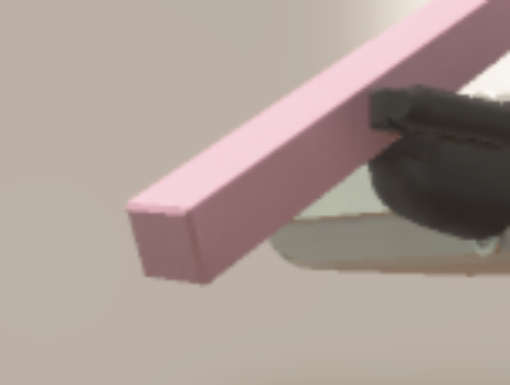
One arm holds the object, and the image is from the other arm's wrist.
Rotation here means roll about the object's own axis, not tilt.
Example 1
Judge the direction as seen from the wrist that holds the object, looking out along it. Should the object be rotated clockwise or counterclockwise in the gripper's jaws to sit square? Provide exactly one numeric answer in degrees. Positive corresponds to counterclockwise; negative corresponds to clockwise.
-8
